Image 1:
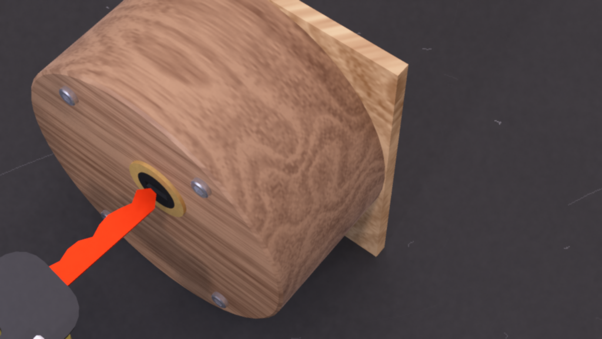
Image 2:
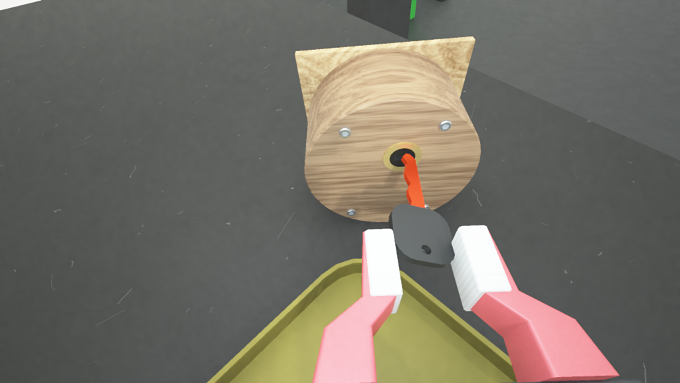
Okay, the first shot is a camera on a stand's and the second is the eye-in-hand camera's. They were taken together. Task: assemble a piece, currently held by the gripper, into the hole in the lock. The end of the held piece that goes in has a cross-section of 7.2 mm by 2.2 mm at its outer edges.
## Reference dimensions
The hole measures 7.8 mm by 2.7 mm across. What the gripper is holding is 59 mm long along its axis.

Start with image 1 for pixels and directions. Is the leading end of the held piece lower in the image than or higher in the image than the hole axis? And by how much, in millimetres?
higher, 0.3 mm

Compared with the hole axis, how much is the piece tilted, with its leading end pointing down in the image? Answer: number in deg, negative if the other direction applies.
3

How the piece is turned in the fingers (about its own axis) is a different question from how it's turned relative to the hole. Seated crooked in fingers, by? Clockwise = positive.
+19°

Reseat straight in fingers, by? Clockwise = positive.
-19°

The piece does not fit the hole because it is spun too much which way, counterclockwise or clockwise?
clockwise

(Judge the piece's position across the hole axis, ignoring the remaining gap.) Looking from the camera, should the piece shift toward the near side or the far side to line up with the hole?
Far side

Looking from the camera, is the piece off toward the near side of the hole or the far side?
Near side
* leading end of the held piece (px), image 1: (152, 192)
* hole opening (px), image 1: (156, 190)
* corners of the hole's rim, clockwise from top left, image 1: (144, 180), (166, 195), (167, 200), (146, 185)
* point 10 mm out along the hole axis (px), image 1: (130, 215)
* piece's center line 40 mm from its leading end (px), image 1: (36, 294)
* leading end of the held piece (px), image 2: (407, 155)
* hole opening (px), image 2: (402, 157)
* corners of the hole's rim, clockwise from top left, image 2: (394, 156), (410, 155), (409, 159), (394, 160)
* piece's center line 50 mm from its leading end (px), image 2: (422, 242)
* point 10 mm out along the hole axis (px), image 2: (405, 172)
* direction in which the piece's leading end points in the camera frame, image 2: [0.03, -0.75, 0.66]
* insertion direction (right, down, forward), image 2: [-0.02, -0.77, 0.64]
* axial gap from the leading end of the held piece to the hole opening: 2.4 mm
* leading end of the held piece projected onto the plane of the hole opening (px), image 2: (406, 152)
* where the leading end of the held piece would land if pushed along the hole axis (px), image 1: (158, 186)
